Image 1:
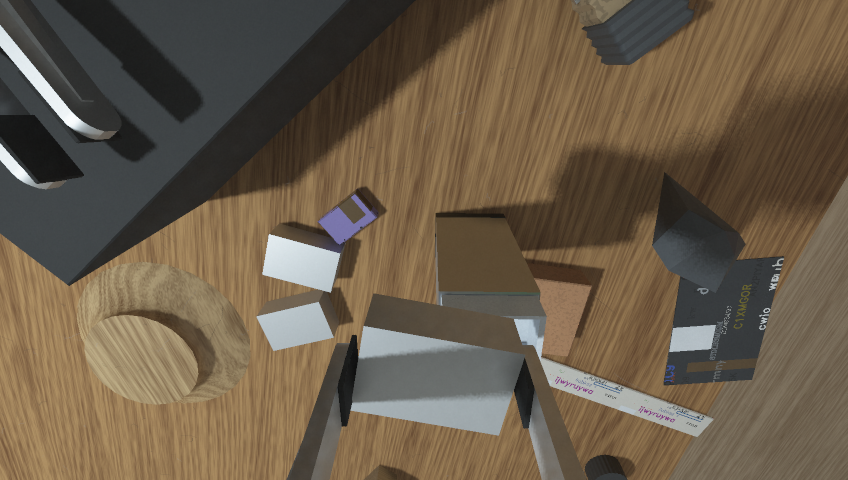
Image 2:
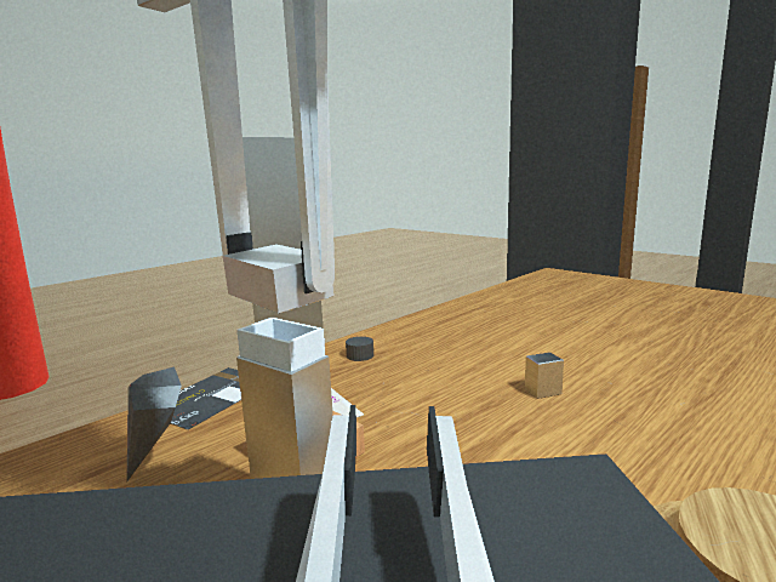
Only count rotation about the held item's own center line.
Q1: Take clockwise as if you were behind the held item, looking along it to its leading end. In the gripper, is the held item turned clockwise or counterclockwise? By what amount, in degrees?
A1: Clockwise, 10°

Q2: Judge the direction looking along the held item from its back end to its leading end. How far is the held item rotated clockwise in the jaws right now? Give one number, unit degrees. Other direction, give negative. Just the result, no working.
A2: +10
